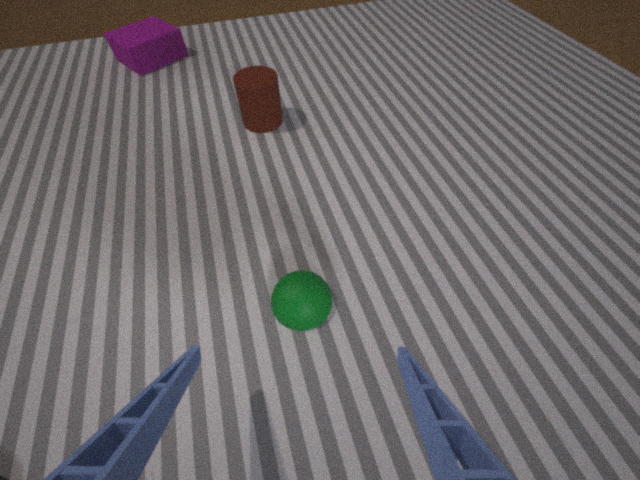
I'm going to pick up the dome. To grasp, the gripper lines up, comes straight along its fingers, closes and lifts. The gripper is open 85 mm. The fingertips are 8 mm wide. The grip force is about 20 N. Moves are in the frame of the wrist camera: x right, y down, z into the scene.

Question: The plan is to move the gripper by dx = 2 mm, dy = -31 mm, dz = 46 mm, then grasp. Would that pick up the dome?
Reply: No.

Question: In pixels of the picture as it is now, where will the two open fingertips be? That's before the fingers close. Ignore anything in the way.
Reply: (233, 270) and (380, 271)

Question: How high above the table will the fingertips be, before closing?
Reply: 19 mm
